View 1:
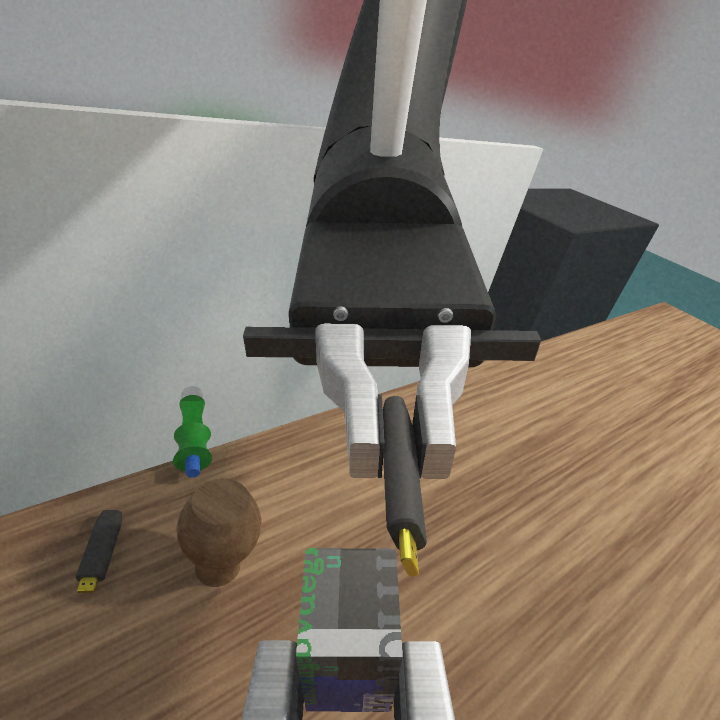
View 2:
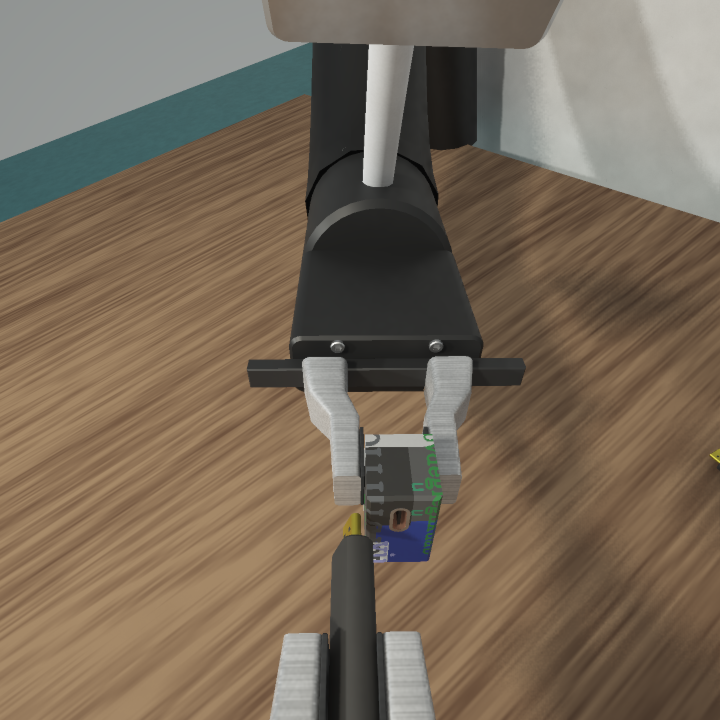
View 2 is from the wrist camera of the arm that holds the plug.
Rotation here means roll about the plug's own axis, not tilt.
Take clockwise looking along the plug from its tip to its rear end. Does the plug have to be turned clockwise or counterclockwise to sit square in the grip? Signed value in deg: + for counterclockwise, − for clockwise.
-19

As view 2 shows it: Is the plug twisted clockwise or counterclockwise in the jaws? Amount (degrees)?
Clockwise, 19°

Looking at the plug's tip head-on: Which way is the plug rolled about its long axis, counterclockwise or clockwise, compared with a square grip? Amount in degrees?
Counterclockwise, 19°

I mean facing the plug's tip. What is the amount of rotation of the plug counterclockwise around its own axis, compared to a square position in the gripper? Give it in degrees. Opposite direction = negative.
19
